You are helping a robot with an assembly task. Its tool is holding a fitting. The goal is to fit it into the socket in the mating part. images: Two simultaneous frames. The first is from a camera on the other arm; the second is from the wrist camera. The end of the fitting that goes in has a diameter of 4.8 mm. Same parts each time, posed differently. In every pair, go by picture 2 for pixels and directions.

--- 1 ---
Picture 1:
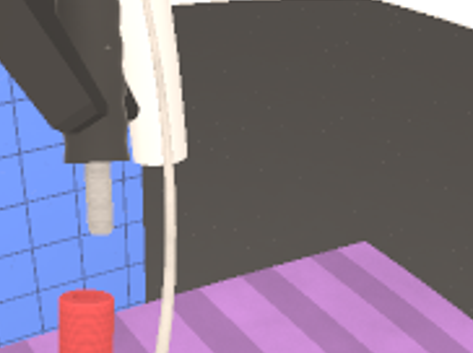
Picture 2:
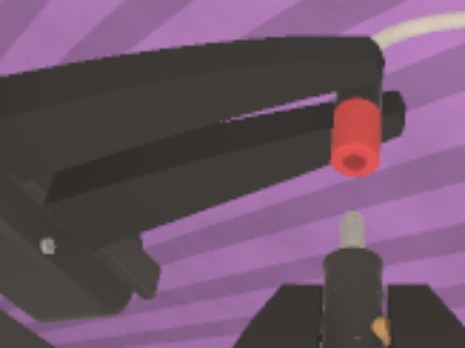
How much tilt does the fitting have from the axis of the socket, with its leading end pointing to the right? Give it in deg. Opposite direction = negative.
-3

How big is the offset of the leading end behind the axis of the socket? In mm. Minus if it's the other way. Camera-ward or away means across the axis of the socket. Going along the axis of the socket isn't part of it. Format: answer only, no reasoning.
2.9

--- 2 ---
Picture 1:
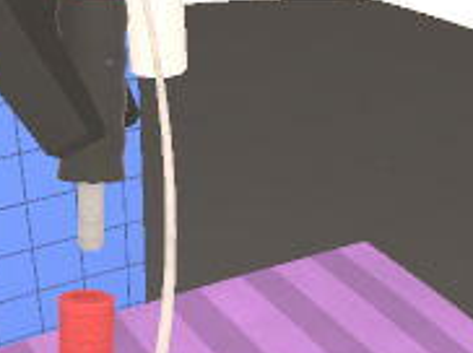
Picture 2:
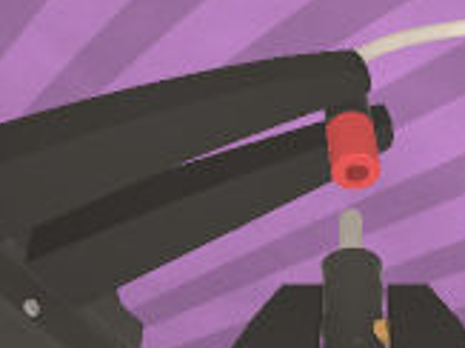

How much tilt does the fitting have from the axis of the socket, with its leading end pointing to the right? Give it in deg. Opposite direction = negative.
5

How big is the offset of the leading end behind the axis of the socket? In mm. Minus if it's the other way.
1.5

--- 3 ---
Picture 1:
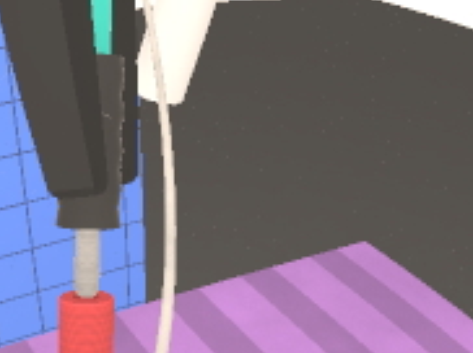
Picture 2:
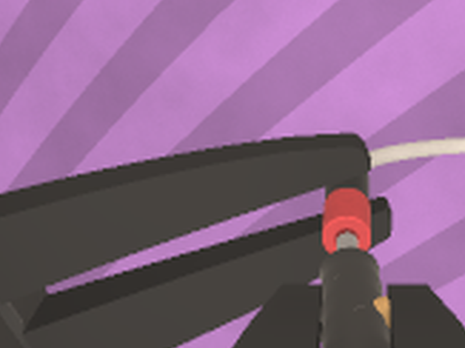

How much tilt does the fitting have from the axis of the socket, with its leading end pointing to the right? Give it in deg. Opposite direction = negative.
-3

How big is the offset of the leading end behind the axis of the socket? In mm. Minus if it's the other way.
0.1

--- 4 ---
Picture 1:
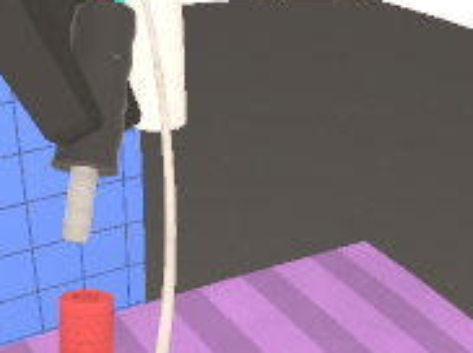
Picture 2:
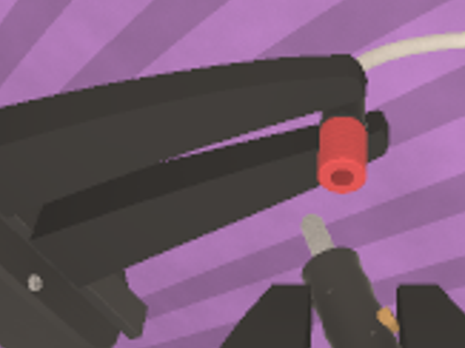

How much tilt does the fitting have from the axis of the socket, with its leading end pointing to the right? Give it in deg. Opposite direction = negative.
-20

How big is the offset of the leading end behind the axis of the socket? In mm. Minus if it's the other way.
0.6

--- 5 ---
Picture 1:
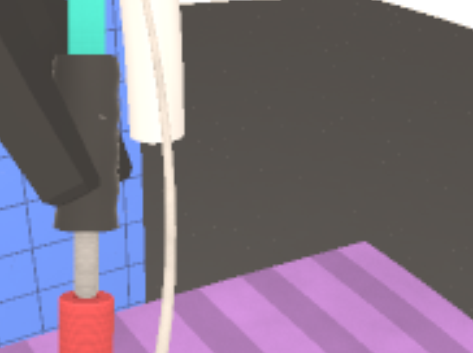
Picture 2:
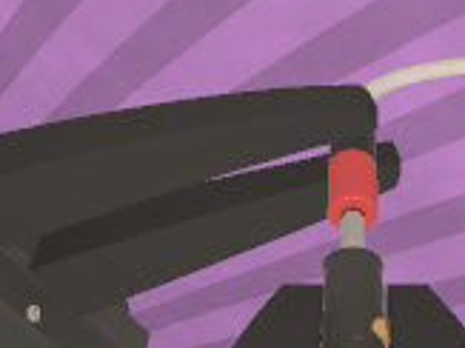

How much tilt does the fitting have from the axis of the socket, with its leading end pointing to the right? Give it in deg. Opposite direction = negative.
0

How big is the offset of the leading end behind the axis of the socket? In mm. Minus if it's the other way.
0.0

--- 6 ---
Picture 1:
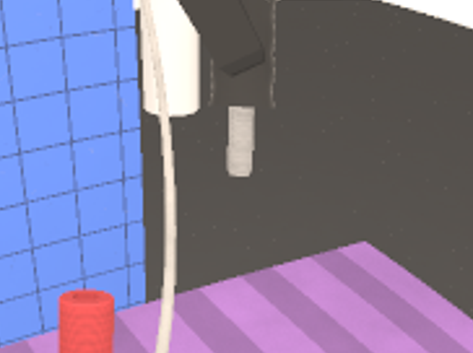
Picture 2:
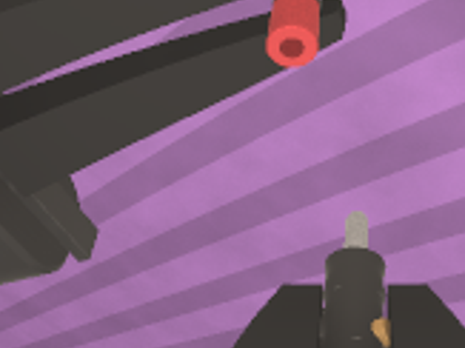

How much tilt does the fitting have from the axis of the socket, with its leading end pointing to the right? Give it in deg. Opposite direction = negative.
2

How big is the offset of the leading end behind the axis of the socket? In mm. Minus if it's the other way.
25.9
